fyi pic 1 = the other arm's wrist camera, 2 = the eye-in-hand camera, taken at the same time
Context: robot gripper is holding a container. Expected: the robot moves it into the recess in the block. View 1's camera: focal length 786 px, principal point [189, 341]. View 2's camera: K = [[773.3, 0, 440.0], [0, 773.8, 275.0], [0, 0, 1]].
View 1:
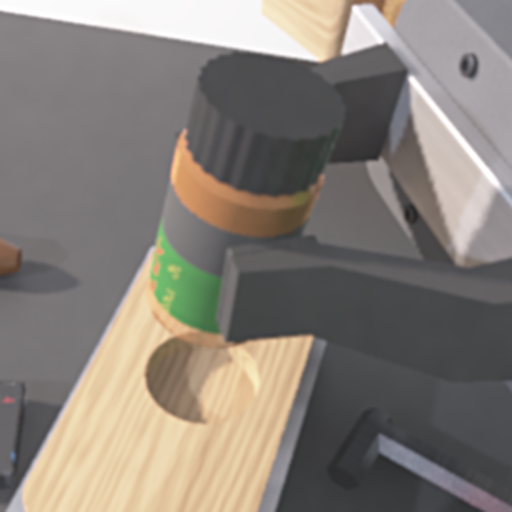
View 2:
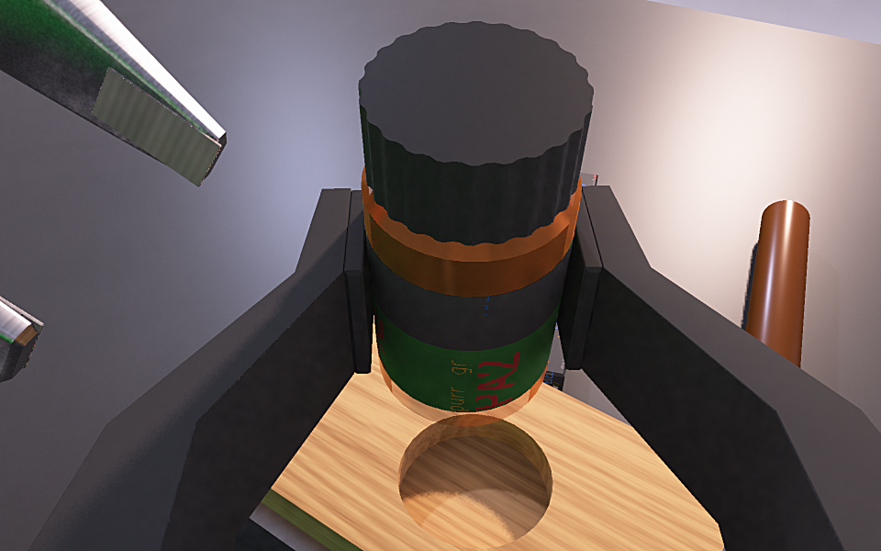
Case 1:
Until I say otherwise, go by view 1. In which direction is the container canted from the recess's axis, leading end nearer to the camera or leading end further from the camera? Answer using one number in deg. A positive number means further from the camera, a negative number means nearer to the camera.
-3

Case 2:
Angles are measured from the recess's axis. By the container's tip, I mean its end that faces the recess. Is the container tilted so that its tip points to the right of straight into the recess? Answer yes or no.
no

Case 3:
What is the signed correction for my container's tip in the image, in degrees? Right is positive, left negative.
7°

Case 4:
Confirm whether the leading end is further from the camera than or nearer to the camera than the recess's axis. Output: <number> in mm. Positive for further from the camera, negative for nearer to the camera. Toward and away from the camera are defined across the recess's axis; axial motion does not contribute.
-3.8

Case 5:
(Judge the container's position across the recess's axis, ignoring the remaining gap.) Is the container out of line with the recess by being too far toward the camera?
Yes
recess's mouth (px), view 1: [201, 375]
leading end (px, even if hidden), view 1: [206, 305]
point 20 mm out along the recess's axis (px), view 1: [208, 325]
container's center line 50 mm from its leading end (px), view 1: [266, 113]
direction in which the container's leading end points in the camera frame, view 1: [-0.19, 0.64, 0.74]
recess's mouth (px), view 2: [475, 476]
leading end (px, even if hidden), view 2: [462, 358]
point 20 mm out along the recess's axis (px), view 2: [479, 411]
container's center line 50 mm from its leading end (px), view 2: [474, 115]
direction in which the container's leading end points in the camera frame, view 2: [0.00, 0.64, 0.77]
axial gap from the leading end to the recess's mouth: 31.1 mm
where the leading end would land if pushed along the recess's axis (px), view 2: [458, 466]
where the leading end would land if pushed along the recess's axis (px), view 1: [196, 387]
